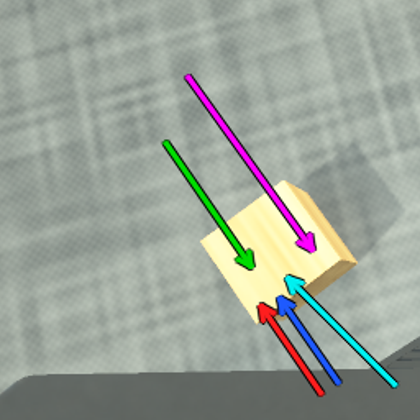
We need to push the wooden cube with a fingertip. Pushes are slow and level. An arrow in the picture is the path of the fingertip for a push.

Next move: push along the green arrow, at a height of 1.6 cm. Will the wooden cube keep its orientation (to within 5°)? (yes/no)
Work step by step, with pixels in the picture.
The push goes from (165, 142) to (251, 266).
In the picture, it goes mostly down.
The center of mass is at (283, 253). Projected to the push's height, it's at (279, 252).
The push's line passes left of the center of mass.
Pushing down, left of the center of mass, turns it counterclockwise.
Answer: no
